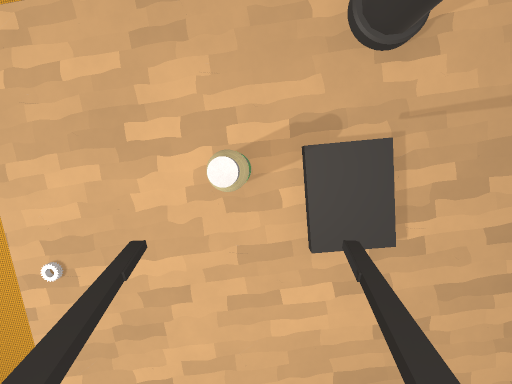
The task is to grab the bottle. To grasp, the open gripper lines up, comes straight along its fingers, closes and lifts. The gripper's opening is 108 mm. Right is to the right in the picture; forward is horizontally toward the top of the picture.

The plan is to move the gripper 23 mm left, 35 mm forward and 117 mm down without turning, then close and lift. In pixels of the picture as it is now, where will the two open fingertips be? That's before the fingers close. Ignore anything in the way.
[174, 172] and [282, 171]

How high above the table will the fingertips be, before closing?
80 mm

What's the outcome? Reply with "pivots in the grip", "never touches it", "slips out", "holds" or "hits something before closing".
holds
